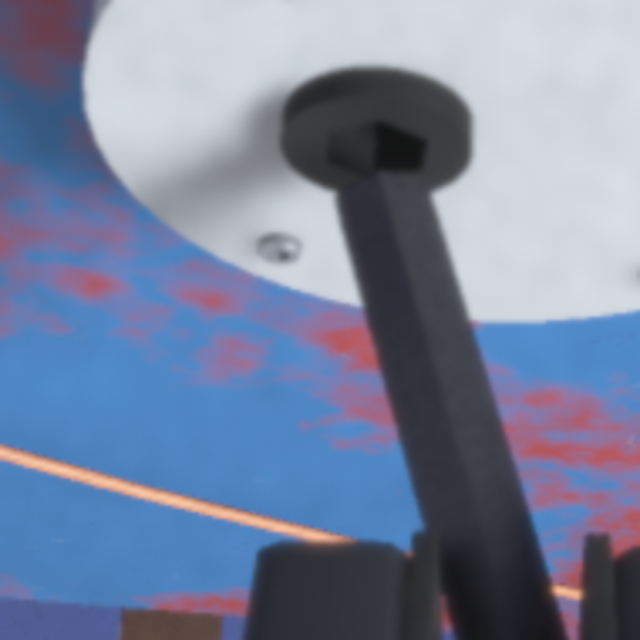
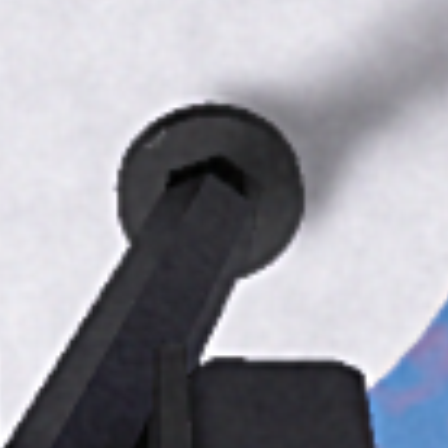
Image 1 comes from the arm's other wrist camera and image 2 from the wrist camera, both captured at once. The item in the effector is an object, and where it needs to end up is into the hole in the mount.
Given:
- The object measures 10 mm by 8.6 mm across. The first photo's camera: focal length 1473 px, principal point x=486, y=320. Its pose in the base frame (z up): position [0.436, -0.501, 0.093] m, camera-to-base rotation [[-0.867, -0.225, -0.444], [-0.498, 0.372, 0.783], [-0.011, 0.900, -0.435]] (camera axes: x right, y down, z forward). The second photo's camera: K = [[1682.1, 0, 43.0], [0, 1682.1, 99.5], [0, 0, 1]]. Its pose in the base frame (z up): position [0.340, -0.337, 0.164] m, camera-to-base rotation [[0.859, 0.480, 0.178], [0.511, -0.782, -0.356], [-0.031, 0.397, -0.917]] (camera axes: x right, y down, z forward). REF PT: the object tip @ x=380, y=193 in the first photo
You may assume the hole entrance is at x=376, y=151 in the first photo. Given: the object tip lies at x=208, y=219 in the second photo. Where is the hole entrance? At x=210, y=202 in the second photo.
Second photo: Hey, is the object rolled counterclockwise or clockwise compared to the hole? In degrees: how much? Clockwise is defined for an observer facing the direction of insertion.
counterclockwise, 8°
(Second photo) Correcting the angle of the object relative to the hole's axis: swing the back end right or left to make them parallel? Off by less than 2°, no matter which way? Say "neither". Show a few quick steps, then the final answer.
Leading end at x=208, y=219
30 mm back along its center line: x=120, y=380
If it were straight, that would be at x=231, y=398
The difference has a component of 107.5 px left
At about 12.92 px/mm, that's 107.5 / 12.92 = 8.3 mm
Its back end leans asin(8.3 / 30) = 16° that way, so its leading end points right
Final answer: right
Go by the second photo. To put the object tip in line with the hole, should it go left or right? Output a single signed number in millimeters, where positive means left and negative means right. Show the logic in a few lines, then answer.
Leading end at x=208, y=219, hole at x=210, y=202
Gap along the axis ≈ 4.3 mm
Pushed straight in, it lands at x=205, y=198
Its miss has a component of 4.4 px left
Scale that way ≈ 10.46 px/mm
Offset = 4.4 / 10.46 = 0.4 mm
Final answer: -0.4
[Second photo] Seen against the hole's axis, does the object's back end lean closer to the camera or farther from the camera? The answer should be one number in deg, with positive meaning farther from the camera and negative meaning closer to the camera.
-4
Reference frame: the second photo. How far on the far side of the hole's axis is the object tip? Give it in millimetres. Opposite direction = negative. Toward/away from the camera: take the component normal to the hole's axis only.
-0.6
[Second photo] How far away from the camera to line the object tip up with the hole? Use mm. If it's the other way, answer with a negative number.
0.6
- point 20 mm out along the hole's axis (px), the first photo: x=366, y=345
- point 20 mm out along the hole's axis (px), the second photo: x=224, y=309
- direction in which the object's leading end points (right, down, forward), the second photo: [0.31, -0.36, 0.88]
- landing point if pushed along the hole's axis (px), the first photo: x=382, y=154
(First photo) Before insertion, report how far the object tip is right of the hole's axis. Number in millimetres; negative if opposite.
0.5
